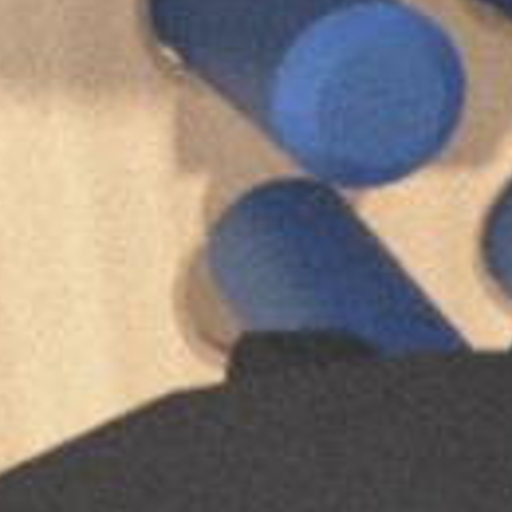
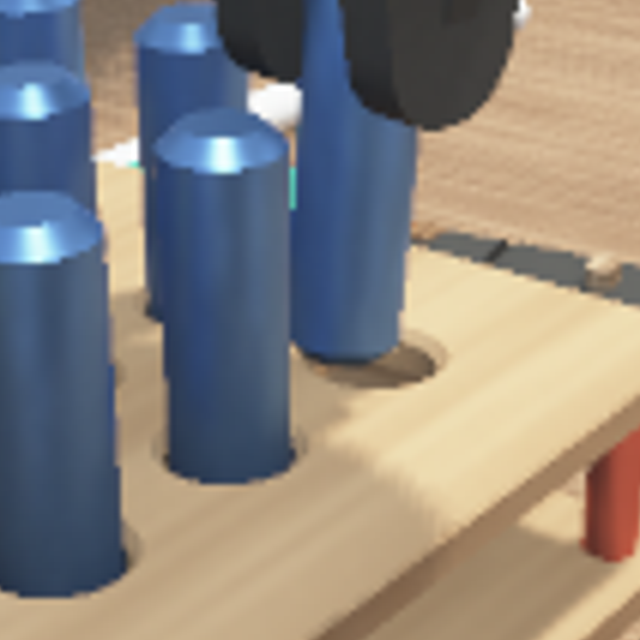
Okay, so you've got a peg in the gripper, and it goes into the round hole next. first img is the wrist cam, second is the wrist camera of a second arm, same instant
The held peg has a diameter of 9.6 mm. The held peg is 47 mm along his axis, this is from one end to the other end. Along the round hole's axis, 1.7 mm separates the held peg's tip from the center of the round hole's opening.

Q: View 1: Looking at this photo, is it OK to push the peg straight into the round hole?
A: Not yet. Tilt the peg's back end 7° toward the top of the picture, pivoting on its tip. Shift the peg 4 mm toward the bottom of the picture. Then push it straight in.
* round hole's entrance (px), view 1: [266, 292]
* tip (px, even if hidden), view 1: [275, 236]
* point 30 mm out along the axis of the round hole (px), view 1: [442, 495]
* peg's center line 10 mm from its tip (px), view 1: [328, 308]
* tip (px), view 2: [339, 354]
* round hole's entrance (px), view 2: [375, 355]
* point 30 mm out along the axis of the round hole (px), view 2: [382, 3]
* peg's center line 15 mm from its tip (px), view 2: [354, 178]
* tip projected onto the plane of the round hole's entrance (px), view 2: [339, 372]
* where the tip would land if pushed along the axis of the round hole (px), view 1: [268, 228]
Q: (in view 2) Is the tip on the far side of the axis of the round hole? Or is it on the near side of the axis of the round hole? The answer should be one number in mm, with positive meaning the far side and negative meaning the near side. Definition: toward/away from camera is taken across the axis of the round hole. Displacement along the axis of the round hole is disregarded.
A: -3
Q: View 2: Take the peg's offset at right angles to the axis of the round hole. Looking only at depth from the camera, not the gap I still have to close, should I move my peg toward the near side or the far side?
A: Toward the far side.
